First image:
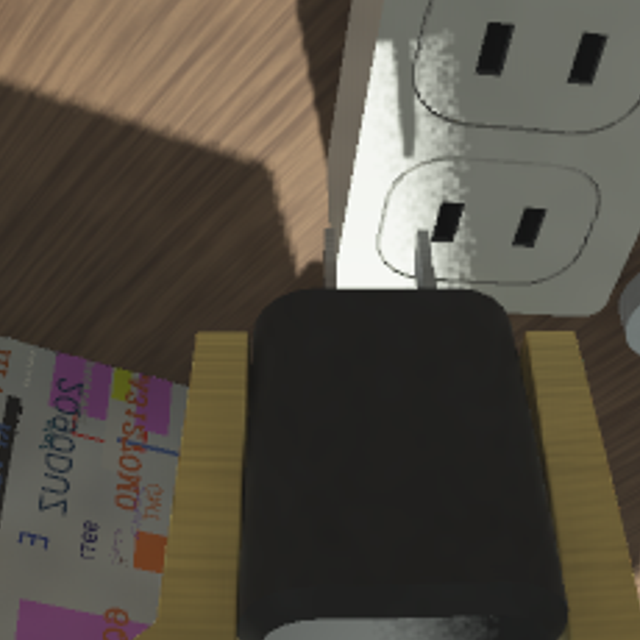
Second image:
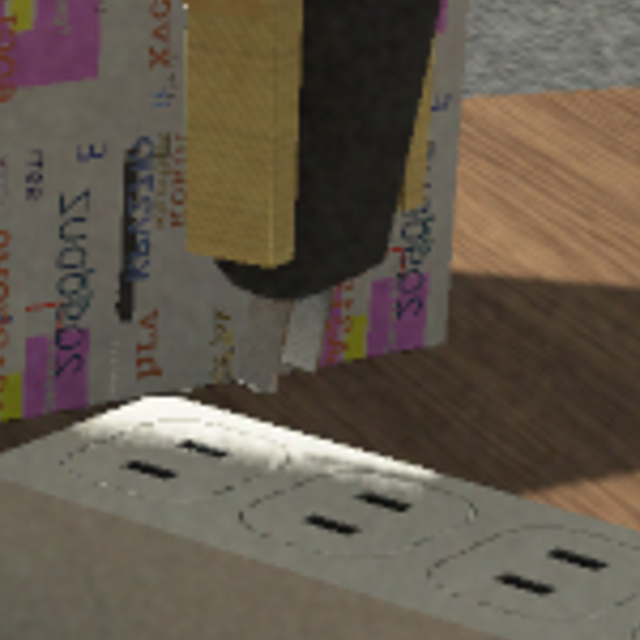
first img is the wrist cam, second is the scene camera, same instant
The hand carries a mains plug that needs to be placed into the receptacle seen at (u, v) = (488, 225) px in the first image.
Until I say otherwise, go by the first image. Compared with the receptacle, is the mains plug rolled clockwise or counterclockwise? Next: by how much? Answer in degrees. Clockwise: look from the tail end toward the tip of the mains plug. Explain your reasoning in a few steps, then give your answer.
Across its tip, its midline runs from (323, 245) to (426, 245)
Matched to the receptacle, that would run from (323, 241) to (425, 249)
So it's rolled about 6° counterclockwise
Answer: Counterclockwise, 6°
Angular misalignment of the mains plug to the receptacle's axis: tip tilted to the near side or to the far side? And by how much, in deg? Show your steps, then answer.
Tip at (374, 245)
50 mm back along its center line: (398, 543)
If it were straight, that would be at (400, 579)
The difference has a component of 31.1 px to the near side
At about 4.06 px/mm, that's 31.1 / 4.06 = 7.7 mm
Its tail end leans asin(7.7 / 50) = 9° that way, so its tip points to the far side
Answer: Far side, 9°
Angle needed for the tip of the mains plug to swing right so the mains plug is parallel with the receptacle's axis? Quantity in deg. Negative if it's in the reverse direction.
+1
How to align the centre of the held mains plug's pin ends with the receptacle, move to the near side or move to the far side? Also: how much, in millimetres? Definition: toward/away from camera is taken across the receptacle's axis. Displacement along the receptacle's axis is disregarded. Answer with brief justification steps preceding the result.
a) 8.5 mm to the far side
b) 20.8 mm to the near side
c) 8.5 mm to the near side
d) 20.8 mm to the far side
The first image: tip at (374, 245), receptacle at (488, 225)
The second image: tip at (275, 377), receptacle at (177, 459)
Let g be the gap along the axis, d the offset away from the first image's camera, and s the offset to the right in the first image
s ≈ -16.6 mm
In the first image it looks -0.2 mm out along the axis: 0.73 g + 0.68 d + 0.05 s = -0.2
In the second image it looks 13.8 mm across the axis (right is positive): -0.94 d - 0.35 s = 13.8
Solving: g = 8.8 mm, d = -8.5 mm
Answer: a
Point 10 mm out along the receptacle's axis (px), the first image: (498, 275)
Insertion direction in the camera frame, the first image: [-0.02, -0.73, 0.68]
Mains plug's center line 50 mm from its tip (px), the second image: (342, 58)
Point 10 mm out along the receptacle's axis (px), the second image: (180, 394)
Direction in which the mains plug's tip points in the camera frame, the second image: [-0.14, 0.90, 0.41]
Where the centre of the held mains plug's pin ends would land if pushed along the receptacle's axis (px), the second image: (272, 434)
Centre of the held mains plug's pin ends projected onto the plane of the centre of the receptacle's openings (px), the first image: (371, 200)
